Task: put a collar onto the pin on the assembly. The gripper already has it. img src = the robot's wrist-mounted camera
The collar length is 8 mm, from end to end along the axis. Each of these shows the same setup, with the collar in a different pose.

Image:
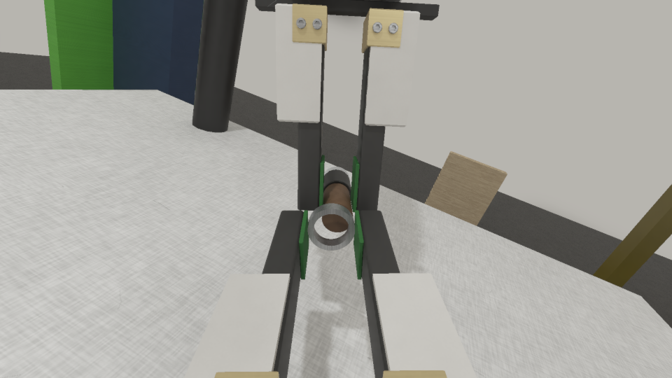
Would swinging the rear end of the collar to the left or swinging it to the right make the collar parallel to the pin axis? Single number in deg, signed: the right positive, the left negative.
-1
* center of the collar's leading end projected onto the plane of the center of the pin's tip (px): [331, 220]
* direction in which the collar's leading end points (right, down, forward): [-0.03, -0.36, 0.93]

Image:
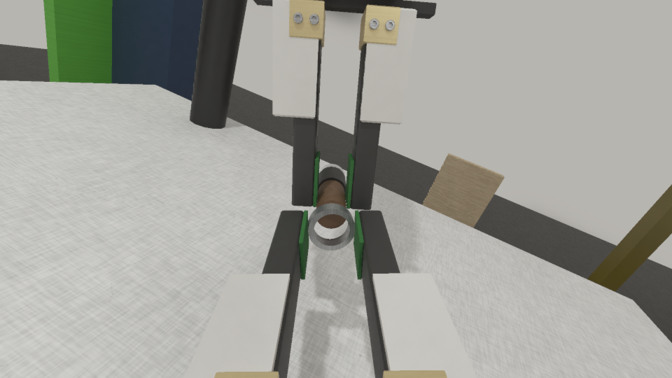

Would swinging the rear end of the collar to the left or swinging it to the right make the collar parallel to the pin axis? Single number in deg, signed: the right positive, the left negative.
-5
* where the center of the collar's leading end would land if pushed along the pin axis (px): [330, 219]
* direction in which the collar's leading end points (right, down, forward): [-0.10, -0.37, 0.92]

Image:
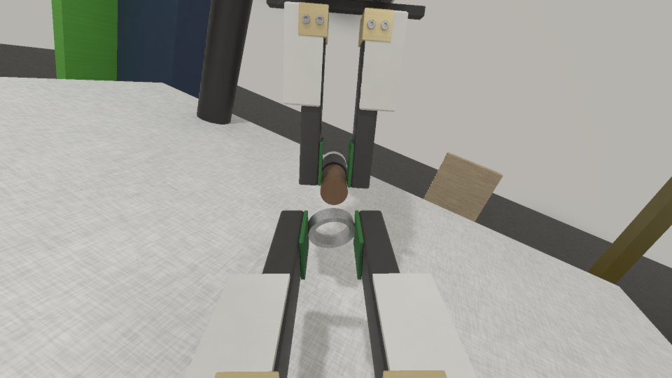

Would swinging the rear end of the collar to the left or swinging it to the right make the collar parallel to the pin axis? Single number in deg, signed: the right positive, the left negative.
-6
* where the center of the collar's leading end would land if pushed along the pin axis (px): [330, 201]
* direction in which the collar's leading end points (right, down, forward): [-0.12, -0.67, 0.73]

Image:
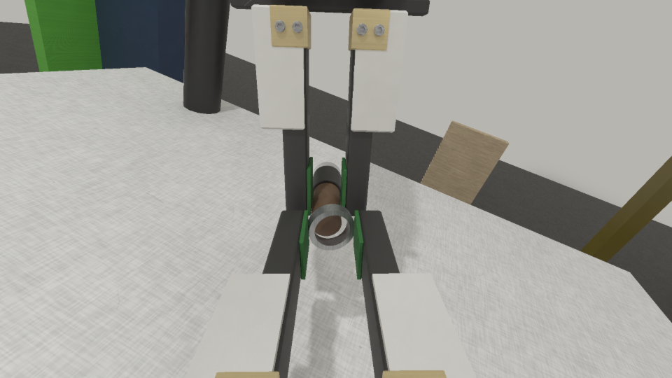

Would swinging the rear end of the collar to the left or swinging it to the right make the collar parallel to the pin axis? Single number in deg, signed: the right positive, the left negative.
-11
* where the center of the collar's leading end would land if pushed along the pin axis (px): [330, 219]
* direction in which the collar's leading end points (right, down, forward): [-0.21, -0.43, 0.88]

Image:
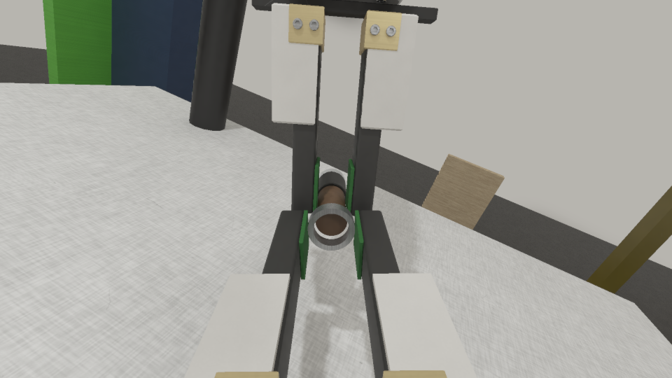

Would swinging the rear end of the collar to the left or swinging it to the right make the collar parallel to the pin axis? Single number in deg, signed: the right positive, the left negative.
0
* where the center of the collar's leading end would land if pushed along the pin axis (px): [331, 221]
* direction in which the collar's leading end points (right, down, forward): [-0.01, -0.35, 0.94]

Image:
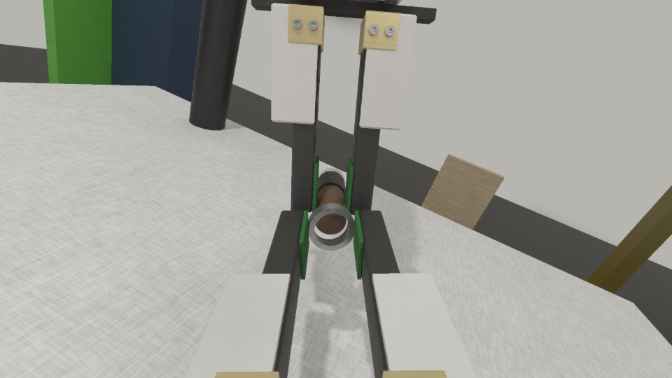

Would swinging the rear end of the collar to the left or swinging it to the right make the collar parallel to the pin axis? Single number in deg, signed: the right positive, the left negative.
-8
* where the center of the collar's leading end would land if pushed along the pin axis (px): [330, 221]
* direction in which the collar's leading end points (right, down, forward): [-0.16, -0.34, 0.93]

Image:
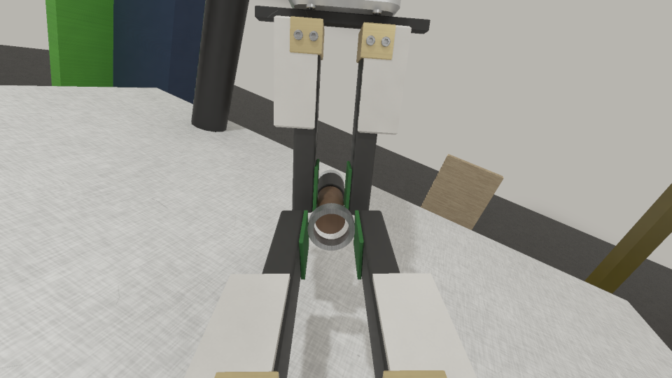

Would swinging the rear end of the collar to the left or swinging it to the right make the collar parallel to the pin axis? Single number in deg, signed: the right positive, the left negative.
0
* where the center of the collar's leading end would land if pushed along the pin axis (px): [331, 215]
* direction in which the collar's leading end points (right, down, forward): [-0.02, -0.35, 0.94]

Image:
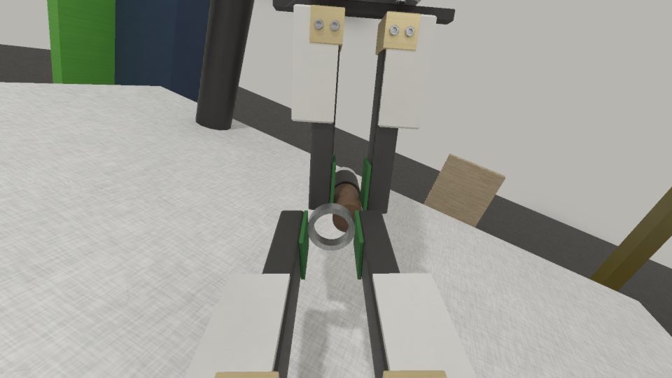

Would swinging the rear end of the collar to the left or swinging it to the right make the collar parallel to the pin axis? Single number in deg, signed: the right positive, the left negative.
0
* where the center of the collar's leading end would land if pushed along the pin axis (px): [331, 219]
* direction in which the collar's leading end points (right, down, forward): [-0.01, -0.35, 0.94]
